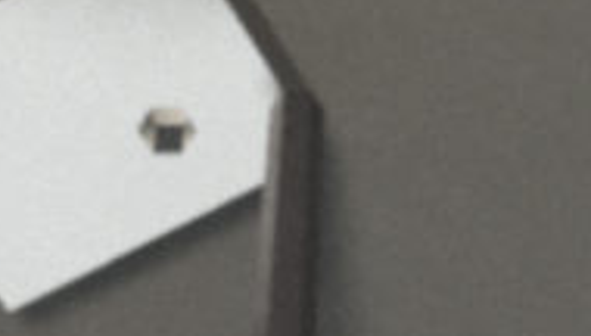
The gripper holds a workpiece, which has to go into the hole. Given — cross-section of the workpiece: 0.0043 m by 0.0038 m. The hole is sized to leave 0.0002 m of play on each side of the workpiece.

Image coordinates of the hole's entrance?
[166, 130]
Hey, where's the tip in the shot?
[297, 107]
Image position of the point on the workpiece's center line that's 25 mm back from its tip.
[286, 297]
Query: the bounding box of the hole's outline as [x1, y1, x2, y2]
[138, 106, 195, 153]
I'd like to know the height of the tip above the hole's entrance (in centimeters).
0.15 cm
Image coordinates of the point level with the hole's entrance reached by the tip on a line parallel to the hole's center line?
[297, 99]
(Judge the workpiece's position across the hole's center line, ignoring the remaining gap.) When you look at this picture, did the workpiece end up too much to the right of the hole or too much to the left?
right
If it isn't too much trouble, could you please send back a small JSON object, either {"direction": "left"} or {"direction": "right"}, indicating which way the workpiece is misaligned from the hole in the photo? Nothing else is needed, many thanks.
{"direction": "right"}
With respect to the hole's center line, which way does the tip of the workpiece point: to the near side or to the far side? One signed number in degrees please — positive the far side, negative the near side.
-6
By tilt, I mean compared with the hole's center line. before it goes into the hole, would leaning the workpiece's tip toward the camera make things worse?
yes
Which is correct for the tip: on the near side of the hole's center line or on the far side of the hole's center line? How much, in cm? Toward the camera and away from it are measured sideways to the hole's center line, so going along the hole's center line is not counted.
near side, 0.36 cm
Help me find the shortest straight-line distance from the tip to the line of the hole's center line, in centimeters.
1.07 cm
